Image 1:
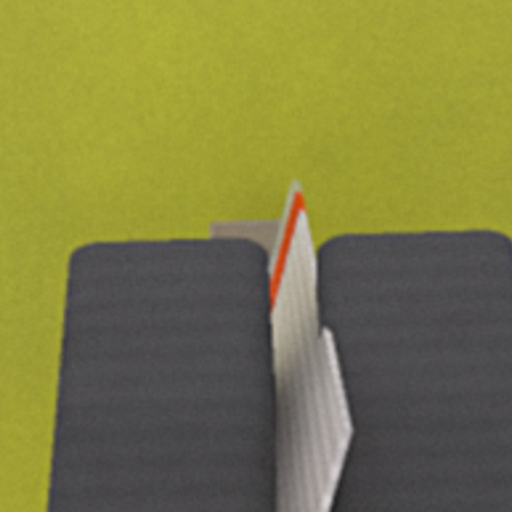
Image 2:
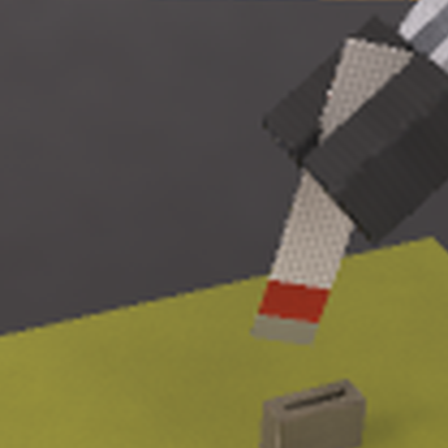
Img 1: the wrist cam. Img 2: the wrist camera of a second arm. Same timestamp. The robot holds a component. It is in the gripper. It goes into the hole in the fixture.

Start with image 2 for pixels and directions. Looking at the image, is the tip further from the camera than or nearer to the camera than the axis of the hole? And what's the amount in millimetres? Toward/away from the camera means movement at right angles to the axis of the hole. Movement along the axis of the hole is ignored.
Nearer, 1 mm
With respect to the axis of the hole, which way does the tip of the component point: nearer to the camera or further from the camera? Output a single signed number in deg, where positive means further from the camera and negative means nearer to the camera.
-10
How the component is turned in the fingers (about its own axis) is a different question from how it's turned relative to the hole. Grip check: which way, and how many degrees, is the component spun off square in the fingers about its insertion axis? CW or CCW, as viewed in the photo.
CW 16°
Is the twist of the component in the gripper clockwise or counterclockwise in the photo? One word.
clockwise
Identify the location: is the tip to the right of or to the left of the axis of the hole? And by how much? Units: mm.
Left, 6 mm
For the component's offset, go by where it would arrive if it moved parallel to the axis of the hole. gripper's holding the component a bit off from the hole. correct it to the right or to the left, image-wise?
to the right
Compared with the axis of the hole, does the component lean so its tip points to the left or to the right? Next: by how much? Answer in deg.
Left, 12°
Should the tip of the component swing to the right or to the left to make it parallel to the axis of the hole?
Right
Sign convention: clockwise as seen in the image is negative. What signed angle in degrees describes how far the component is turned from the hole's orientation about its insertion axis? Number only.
-16
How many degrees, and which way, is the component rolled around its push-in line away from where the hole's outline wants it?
16° clockwise.
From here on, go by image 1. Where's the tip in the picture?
(279, 243)
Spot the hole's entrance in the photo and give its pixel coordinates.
(250, 315)
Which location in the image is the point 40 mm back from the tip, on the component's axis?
(305, 455)
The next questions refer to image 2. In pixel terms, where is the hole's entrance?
(315, 399)
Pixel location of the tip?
(281, 340)
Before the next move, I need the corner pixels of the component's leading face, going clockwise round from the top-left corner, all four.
(250, 334), (310, 344), (311, 346), (251, 336)
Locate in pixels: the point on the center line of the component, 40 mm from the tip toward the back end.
(361, 101)
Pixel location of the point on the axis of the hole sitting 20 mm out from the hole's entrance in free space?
(326, 295)
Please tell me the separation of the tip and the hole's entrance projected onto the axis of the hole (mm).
11 mm
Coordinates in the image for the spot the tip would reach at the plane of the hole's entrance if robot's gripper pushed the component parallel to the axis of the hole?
(275, 398)
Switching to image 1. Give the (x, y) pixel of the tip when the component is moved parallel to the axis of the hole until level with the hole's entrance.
(280, 245)
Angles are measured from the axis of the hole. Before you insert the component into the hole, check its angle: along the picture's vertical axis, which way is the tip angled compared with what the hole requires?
Up
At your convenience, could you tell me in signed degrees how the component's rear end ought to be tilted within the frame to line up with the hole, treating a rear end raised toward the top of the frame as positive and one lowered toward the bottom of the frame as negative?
+15°
